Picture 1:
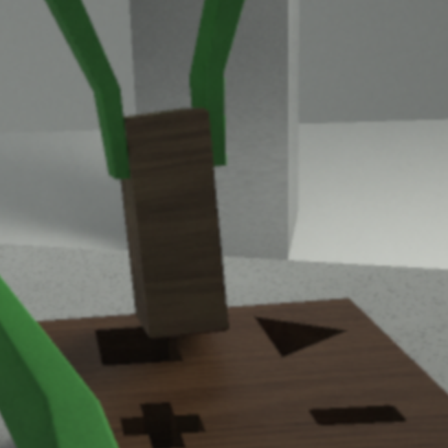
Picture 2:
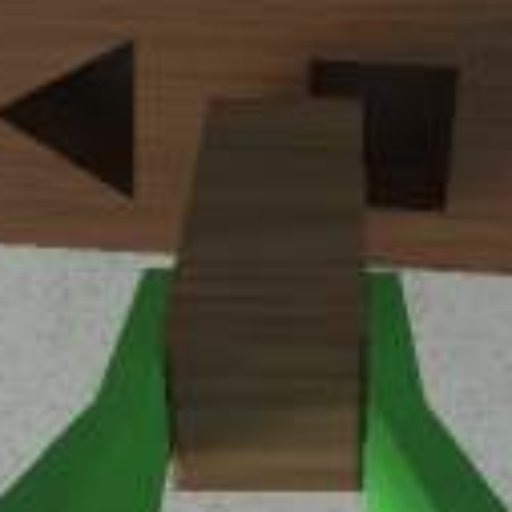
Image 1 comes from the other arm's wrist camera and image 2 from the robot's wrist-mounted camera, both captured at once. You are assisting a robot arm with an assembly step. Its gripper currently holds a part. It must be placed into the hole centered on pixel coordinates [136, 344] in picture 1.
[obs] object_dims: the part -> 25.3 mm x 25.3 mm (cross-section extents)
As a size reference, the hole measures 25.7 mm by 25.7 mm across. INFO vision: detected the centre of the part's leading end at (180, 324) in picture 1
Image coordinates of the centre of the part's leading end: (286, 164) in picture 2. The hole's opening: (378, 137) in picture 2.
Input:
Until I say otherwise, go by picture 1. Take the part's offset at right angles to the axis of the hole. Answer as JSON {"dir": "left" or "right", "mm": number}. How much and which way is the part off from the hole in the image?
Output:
{"dir": "right", "mm": 14.7}

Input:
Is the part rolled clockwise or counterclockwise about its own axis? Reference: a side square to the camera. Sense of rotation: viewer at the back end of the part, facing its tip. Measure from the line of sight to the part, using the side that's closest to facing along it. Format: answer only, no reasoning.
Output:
Counterclockwise

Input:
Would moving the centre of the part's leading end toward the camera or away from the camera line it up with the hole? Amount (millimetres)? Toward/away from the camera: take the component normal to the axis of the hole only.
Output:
7.0 mm toward

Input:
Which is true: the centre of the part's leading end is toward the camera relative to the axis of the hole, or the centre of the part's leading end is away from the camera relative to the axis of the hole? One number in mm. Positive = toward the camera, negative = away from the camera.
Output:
-7.0

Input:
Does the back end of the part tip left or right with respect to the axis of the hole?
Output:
Left

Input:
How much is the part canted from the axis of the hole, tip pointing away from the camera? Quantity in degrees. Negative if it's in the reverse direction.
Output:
-9
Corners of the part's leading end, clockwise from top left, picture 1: (139, 318), (205, 311), (224, 331), (153, 339)
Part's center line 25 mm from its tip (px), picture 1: (172, 253)
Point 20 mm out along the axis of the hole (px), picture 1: (132, 291)
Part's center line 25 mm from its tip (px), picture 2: (281, 234)
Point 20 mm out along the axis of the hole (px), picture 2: (379, 170)
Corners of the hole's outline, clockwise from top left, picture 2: (308, 58), (459, 67), (445, 212), (301, 203)
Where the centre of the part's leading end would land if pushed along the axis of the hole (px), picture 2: (288, 157)
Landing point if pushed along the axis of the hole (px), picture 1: (180, 334)

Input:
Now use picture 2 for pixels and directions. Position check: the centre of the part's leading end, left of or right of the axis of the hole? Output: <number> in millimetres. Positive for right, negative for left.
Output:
-15.5

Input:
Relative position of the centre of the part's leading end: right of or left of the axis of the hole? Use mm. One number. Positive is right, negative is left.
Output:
-15.5
